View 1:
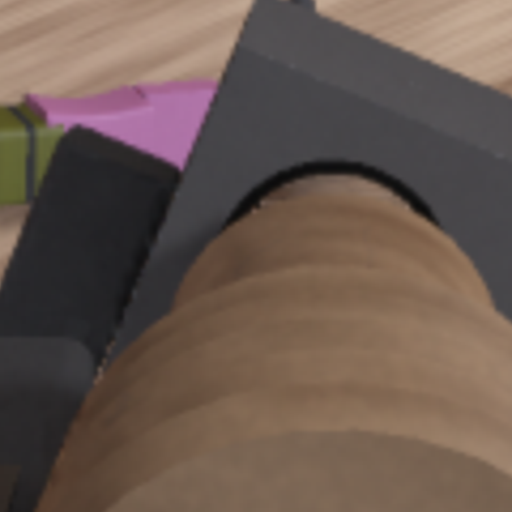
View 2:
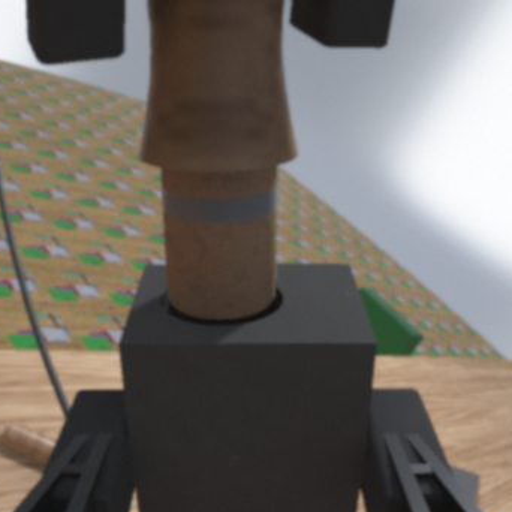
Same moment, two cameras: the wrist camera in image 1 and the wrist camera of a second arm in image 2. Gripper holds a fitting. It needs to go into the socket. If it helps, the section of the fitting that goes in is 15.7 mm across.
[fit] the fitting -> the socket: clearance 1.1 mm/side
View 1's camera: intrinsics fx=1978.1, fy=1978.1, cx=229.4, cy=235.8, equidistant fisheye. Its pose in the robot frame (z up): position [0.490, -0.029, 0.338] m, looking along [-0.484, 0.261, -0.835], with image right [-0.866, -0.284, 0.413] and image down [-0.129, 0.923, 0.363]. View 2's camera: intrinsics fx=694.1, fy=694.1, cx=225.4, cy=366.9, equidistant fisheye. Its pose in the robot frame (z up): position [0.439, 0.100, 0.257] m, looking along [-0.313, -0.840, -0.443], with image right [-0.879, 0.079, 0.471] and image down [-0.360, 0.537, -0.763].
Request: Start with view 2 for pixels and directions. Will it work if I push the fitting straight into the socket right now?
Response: Yes. It's lined up and straight, so push it straight in.
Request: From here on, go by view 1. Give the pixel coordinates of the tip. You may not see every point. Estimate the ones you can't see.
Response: (331, 277)
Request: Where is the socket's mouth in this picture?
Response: (331, 278)
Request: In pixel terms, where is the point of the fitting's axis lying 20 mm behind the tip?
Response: (332, 352)
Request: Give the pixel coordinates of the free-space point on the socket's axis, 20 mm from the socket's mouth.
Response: (332, 354)
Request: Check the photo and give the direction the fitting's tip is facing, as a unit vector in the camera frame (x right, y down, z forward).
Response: [0.05, -0.22, 0.97]
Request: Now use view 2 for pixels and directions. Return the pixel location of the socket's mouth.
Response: (222, 297)
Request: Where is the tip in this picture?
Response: (221, 296)
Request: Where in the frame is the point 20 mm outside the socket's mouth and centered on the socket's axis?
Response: (219, 164)
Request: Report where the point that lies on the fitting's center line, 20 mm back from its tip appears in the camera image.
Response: (218, 162)
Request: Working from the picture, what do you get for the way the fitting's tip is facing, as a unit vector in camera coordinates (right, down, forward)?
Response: [0.02, 0.86, 0.51]
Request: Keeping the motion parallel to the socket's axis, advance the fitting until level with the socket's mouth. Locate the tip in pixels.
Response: (221, 297)
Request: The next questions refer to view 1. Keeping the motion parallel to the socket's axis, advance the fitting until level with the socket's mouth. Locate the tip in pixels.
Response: (331, 276)
